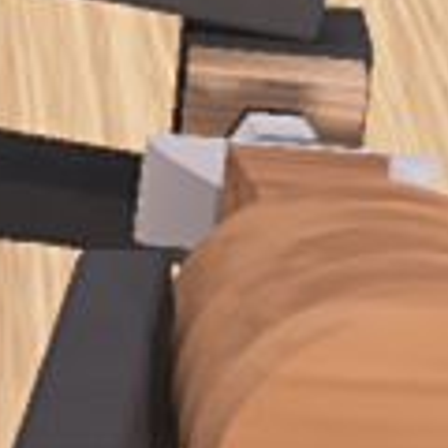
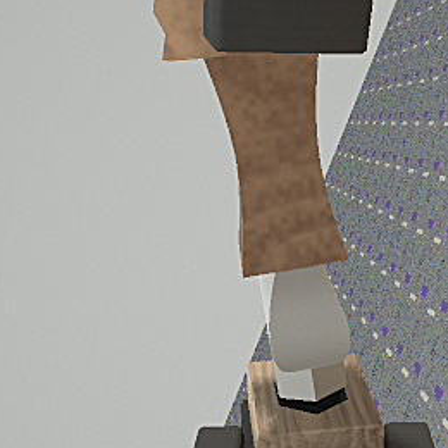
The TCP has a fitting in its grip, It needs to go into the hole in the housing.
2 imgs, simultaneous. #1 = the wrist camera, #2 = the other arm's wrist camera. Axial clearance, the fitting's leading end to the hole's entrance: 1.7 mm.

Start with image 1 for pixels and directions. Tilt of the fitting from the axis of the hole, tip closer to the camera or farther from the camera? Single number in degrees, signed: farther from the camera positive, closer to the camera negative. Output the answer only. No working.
6

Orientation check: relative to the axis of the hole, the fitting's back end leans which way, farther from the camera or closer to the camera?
Closer

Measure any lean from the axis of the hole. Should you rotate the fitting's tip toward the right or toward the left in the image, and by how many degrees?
Toward the right, 7°

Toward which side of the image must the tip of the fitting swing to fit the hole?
Right

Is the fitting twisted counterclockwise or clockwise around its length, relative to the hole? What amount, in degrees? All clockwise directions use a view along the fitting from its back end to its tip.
Clockwise, 1°

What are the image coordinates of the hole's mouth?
(270, 154)

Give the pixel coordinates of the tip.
(270, 159)

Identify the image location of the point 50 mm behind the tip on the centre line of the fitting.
(340, 298)

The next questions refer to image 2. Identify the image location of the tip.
(311, 383)

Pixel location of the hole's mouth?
(310, 390)

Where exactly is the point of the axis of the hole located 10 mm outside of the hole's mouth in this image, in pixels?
(310, 342)

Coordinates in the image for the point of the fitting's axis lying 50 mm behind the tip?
(266, 102)

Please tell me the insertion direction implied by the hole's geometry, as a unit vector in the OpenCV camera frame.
[0.01, 0.91, 0.41]

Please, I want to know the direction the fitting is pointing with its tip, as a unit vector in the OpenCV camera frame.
[0.15, 0.93, 0.33]

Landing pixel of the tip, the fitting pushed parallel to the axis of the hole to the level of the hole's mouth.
(311, 390)

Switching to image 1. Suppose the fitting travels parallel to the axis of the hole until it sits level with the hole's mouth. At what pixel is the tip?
(269, 154)
